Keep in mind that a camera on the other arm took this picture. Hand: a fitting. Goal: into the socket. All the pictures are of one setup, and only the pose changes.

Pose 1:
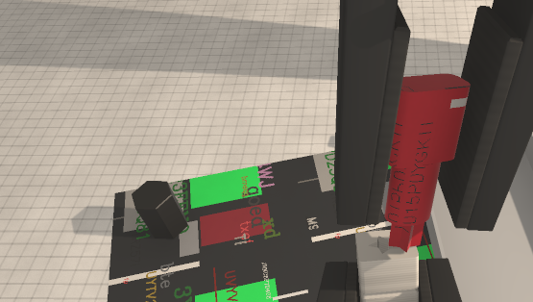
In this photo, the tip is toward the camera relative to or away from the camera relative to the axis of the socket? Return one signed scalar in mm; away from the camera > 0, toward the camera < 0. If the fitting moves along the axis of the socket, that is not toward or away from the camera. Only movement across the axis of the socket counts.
-0.7
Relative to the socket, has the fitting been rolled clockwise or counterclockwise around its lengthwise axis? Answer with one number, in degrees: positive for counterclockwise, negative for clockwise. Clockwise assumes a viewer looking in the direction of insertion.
22
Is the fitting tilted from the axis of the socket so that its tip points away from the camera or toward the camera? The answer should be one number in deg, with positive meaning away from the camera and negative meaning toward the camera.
6
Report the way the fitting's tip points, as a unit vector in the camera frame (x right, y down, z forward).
[-0.09, 0.81, 0.58]

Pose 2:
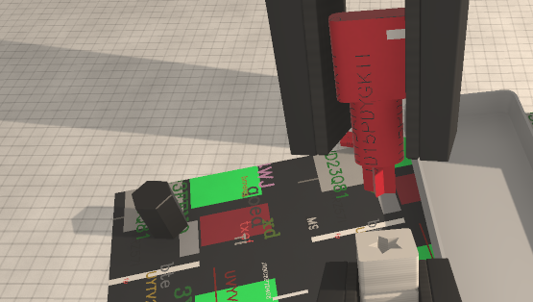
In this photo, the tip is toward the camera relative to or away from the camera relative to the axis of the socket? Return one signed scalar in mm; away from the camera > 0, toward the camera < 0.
4.4
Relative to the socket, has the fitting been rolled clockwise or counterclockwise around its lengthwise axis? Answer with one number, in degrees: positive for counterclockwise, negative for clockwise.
-6
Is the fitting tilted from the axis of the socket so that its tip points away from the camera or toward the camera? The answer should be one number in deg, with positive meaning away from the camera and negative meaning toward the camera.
5
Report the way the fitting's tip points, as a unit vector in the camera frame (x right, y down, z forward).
[0.07, 0.82, 0.57]

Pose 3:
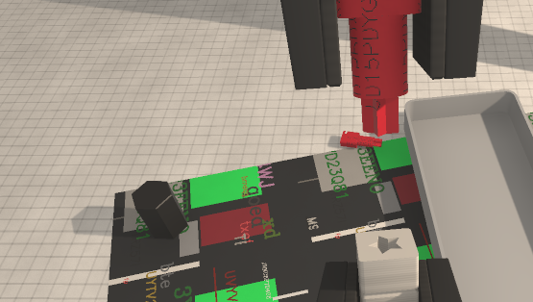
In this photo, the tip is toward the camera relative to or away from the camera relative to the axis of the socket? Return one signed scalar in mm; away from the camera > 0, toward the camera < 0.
0.0
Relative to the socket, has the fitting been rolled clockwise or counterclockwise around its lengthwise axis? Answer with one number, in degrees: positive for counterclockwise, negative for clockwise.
0
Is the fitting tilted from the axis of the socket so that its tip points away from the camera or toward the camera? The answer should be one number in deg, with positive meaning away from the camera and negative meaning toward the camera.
0
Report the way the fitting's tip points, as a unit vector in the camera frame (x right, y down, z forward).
[0.05, 0.87, 0.50]

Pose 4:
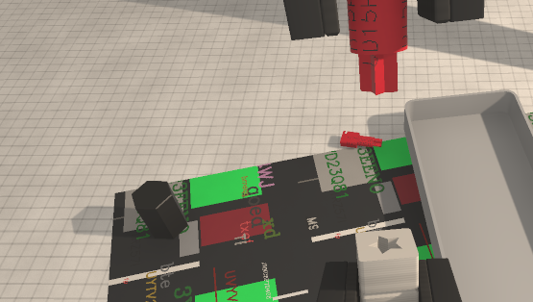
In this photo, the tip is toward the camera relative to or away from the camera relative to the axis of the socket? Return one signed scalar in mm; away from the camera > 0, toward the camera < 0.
0.0
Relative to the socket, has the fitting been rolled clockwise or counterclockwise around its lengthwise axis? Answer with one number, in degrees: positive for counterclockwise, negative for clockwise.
-1
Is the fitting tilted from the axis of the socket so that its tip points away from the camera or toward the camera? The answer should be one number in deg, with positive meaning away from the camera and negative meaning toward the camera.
2
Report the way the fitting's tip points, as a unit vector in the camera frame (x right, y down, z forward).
[0.05, 0.85, 0.53]

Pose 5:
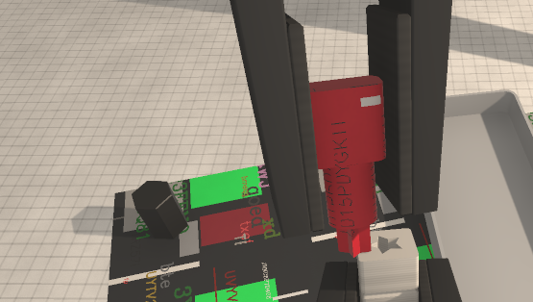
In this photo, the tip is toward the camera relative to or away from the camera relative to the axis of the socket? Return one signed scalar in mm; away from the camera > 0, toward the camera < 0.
-1.6
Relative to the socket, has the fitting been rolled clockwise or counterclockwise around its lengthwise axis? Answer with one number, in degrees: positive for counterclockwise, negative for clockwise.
8
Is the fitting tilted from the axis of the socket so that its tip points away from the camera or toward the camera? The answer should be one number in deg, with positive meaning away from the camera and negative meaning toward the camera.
1
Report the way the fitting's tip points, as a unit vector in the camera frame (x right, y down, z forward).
[0.06, 0.86, 0.51]

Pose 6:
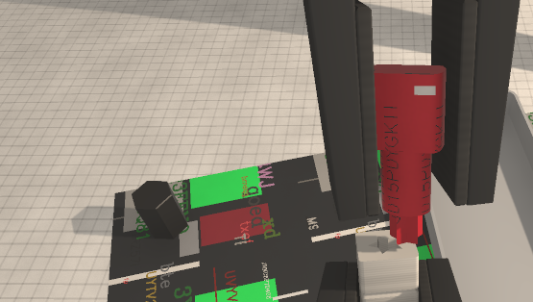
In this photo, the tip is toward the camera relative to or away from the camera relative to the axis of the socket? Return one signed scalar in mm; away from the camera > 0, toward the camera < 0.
-0.6
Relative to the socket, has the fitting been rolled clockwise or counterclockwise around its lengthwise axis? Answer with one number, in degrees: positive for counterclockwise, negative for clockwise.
-24
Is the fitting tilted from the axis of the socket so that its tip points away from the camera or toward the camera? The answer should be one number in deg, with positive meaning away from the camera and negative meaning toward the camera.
0
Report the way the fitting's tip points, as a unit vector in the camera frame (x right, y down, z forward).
[0.05, 0.87, 0.50]
